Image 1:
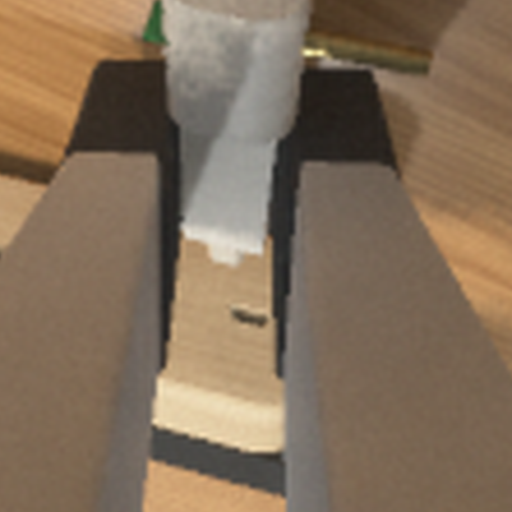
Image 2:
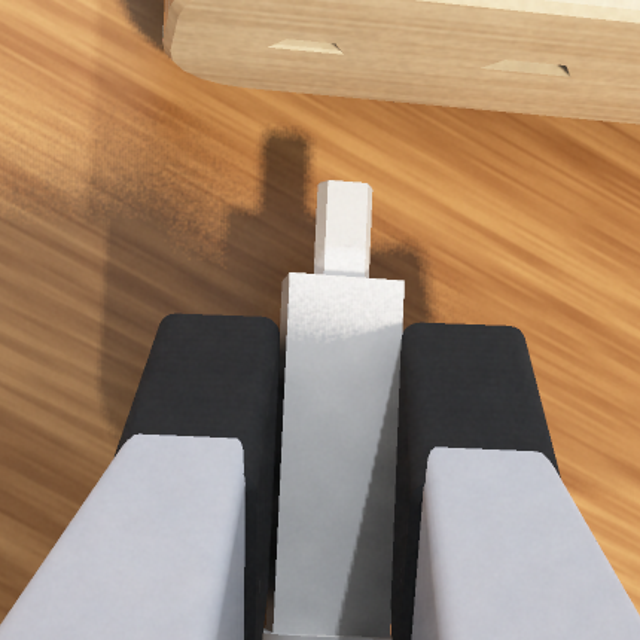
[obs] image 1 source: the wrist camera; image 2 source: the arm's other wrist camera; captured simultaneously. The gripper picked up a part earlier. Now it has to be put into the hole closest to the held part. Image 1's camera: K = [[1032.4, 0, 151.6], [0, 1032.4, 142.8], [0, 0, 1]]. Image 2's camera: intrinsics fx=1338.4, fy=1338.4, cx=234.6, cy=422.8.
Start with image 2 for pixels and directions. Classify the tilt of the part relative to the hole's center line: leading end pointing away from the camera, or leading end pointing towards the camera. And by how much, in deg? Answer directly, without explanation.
0°
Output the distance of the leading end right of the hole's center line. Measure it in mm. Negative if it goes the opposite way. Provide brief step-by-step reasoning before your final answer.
Leading end at (346,183), hole at (308,46)
Gap along the axis ≈ 9.2 mm
Pushed straight in, it lands at (351,62)
Its miss has a component of 43.8 px right
Scale that way ≈ 13.59 px/mm
Offset = 43.8 / 13.59 = 3.2 mm
Final answer: 3.2
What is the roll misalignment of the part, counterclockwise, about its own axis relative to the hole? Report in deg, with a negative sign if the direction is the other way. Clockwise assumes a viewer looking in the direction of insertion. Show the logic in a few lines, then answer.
Across its leading end, its midline runs from (319,181) to (373,185)
Matched to the hole, that would run from (319,181) to (373,185)
So it's rolled about 0°
Final answer: 0
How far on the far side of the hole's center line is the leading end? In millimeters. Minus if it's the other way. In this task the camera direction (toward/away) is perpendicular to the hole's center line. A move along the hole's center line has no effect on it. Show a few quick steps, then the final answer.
Image 2: leading end at (346,183), hole at (308,46)
Image 1: leading end at (225,259), hole at (249,316)
Let g be the gap along the axis, d the offset away from image 2's camera, and s the offset to the right in image 2
s ≈ 3.2 mm
In image 2 it looks 9.7 mm out along the axis: 0.93 g + 0.36 d - 0.01 s = 9.7
In image 1 it looks 5.9 mm out along the axis: 0.35 g + 0.94 d - 0.05 s = 5.9
Solving: g = 9.3 mm, d = 3.0 mm
Final answer: 3.0
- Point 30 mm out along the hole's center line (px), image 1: (262,203)
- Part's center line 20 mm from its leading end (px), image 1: (228,175)
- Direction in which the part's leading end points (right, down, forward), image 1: [0.04, 0.49, 0.87]
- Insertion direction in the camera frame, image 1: [0.04, 0.49, 0.87]
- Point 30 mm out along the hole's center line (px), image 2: (289,458)
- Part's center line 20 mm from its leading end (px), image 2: (335,451)
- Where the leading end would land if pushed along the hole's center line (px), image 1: (224,289)
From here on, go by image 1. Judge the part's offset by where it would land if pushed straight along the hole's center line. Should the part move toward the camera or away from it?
toward
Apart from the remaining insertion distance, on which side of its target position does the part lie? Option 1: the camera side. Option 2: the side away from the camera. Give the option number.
2
